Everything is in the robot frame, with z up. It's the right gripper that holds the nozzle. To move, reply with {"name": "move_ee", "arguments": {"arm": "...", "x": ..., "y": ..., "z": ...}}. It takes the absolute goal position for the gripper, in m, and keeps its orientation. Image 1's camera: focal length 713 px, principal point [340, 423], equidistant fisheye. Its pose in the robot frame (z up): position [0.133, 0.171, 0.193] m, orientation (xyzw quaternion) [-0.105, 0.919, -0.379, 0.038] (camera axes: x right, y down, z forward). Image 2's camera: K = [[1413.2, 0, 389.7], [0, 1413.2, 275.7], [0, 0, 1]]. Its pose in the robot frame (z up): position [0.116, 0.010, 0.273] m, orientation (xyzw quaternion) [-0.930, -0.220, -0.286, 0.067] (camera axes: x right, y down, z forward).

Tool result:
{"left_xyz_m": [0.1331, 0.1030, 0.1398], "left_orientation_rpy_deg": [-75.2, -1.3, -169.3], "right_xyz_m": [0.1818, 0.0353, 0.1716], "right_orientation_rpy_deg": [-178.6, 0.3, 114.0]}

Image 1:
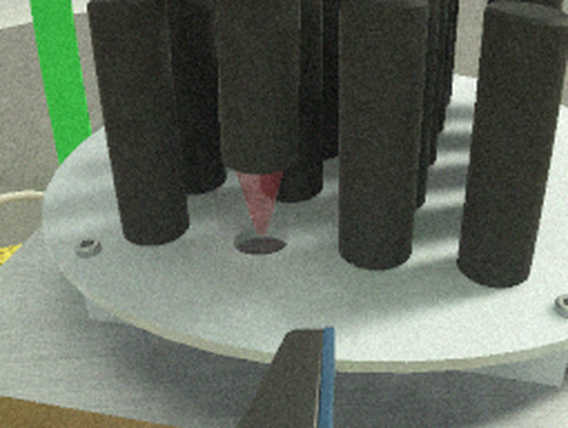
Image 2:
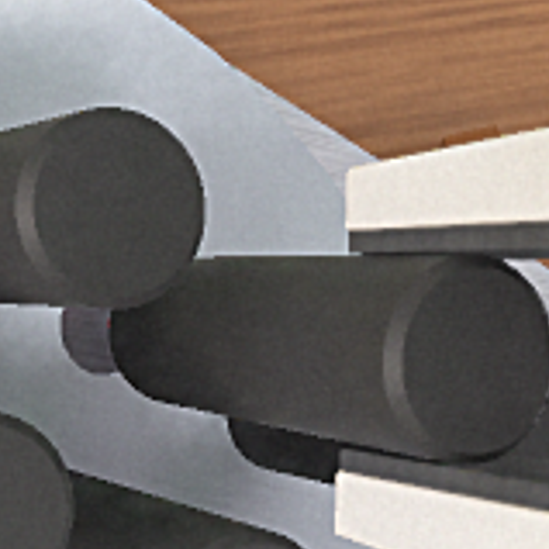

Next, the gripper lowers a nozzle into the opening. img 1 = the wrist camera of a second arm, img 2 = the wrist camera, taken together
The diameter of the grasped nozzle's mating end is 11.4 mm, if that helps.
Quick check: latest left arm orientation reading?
[-75.2, -1.3, -169.3]

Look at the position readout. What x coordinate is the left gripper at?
0.1331 m

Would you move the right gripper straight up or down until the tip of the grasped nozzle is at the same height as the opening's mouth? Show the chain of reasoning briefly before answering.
Now at [0.1818, 0.0353, 0.1716]
Move by [0.0000, 0.0000, -0.0021]
x: 0.1818 + 0.0000 = 0.1818
y: 0.0353 + 0.0000 = 0.0353
z: 0.1716 - 0.0021 = 0.1695
So: {"name": "move_ee", "arguments": {"arm": "right", "x": 0.1818, "y": 0.0353, "z": 0.1695}}

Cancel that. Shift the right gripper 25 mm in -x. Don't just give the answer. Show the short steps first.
Now at [0.1818, 0.0353, 0.1716]
Move by [-0.0250, 0.0000, 0.0000]
x: 0.1818 - 0.0250 = 0.1568
y: 0.0353 + 0.0000 = 0.0353
z: 0.1716 + 0.0000 = 0.1716
So: {"name": "move_ee", "arguments": {"arm": "right", "x": 0.1568, "y": 0.0353, "z": 0.1716}}
